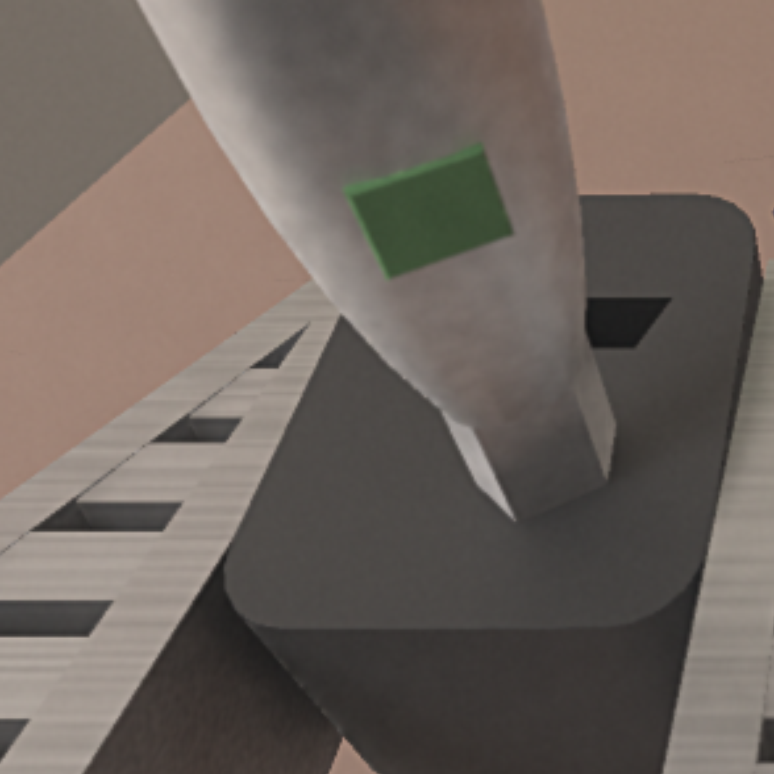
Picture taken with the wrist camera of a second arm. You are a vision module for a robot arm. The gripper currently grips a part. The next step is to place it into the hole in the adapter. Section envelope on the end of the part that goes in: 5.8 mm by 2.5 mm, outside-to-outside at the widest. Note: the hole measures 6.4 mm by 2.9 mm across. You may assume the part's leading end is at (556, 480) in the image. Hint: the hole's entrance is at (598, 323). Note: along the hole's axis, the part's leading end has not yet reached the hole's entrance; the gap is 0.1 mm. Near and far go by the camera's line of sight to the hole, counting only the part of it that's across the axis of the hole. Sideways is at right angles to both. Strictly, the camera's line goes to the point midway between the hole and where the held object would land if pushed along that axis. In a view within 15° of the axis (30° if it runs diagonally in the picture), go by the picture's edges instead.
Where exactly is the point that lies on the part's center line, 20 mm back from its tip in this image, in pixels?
(409, 122)
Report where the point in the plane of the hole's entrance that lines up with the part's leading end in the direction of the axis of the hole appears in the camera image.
(556, 482)
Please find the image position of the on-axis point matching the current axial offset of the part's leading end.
(597, 321)
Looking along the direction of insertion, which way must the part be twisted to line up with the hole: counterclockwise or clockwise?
clockwise
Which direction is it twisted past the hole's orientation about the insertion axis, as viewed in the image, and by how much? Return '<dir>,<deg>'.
counterclockwise,27.7
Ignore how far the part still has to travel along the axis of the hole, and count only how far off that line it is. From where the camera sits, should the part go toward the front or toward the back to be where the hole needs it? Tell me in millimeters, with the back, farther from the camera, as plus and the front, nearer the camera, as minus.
+7.0 mm
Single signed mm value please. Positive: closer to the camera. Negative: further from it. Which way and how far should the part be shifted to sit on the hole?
-7.0
